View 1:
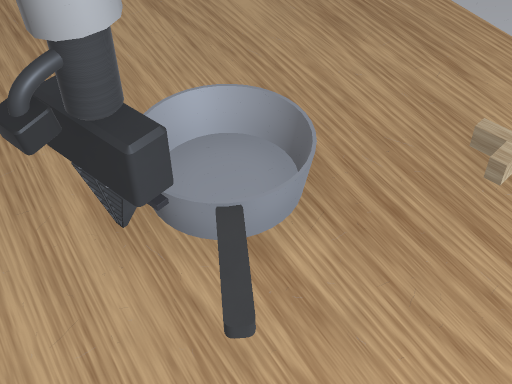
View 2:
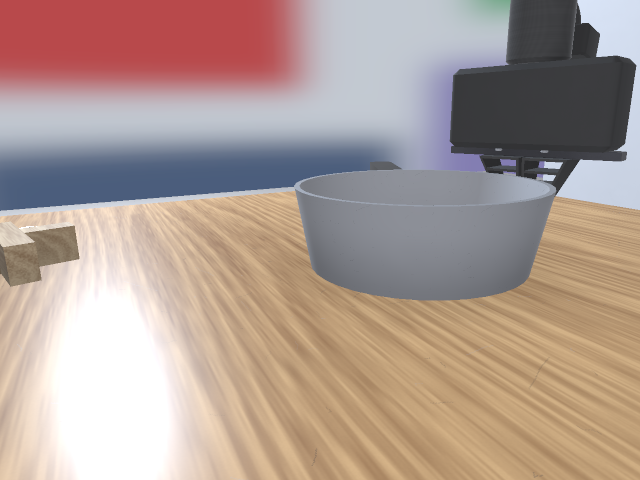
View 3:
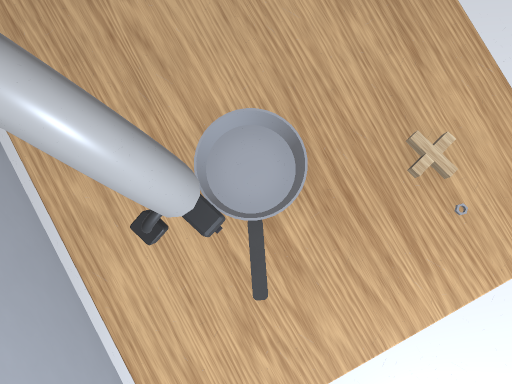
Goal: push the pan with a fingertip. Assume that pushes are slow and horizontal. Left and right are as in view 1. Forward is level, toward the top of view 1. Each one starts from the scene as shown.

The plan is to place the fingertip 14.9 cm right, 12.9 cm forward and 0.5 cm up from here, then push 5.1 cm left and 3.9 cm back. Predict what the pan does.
It slides, and turns counterclockwise by about 5° (seen from above).

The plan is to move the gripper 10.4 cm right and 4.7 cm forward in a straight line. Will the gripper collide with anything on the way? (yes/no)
yes

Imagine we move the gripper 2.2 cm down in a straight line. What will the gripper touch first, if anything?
The table
